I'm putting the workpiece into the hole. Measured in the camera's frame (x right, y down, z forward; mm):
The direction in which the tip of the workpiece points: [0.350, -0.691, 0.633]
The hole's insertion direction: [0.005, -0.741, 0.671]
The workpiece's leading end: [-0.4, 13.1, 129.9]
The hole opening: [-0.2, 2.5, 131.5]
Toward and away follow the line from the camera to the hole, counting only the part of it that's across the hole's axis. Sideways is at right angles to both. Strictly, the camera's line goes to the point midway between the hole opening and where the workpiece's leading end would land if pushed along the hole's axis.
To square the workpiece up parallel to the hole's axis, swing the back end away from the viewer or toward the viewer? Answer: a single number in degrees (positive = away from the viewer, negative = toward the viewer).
0
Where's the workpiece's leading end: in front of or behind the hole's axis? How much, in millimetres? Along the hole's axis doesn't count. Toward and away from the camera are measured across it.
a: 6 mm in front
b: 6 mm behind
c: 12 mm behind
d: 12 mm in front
b
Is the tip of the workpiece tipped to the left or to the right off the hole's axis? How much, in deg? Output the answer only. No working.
Right, 20 degrees
